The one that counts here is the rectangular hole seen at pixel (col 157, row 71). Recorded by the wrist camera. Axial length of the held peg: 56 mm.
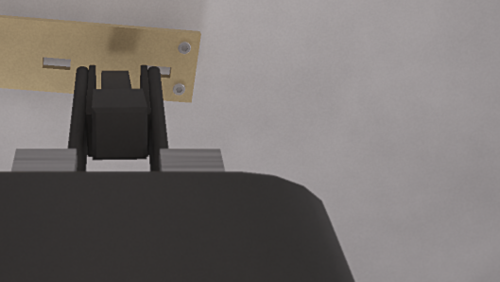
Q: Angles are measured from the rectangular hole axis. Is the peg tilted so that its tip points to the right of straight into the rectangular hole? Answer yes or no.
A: no

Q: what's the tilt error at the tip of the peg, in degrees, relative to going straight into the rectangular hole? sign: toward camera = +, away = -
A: -7.6°

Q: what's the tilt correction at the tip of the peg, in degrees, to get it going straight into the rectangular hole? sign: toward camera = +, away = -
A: +7.6°

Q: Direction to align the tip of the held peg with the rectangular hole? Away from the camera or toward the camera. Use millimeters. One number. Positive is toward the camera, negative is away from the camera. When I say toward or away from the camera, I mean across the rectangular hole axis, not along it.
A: -3.1

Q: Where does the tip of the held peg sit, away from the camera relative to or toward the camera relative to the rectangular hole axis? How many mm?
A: 3.1 mm toward

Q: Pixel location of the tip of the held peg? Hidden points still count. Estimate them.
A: (114, 74)

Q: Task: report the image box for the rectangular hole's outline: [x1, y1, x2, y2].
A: [142, 65, 171, 78]

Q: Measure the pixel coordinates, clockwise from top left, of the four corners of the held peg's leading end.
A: (102, 71), (126, 71), (126, 78), (103, 78)

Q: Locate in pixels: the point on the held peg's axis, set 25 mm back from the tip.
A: (116, 96)

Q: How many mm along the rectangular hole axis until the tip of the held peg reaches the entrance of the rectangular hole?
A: 6.8 mm

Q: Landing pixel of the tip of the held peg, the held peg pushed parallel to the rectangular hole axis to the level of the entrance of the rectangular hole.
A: (115, 67)

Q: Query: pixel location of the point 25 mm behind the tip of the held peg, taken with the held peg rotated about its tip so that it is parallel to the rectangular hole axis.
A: (114, 107)
